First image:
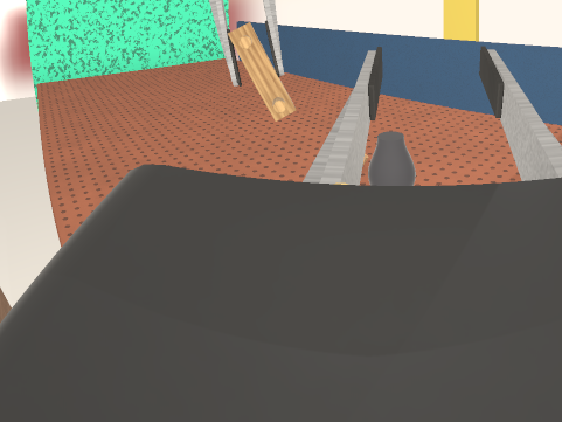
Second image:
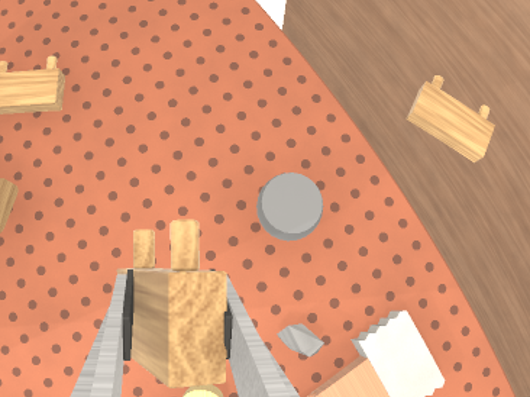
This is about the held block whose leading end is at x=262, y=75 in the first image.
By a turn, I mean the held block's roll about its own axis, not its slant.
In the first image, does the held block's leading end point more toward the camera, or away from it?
toward
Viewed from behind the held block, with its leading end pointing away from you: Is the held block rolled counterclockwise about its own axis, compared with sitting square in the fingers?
no
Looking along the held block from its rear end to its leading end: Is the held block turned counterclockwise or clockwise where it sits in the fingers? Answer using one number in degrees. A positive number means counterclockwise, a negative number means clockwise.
-15
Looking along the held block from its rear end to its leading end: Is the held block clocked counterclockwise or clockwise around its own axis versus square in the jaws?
clockwise
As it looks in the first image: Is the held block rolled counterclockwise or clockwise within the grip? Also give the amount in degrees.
15 degrees counterclockwise
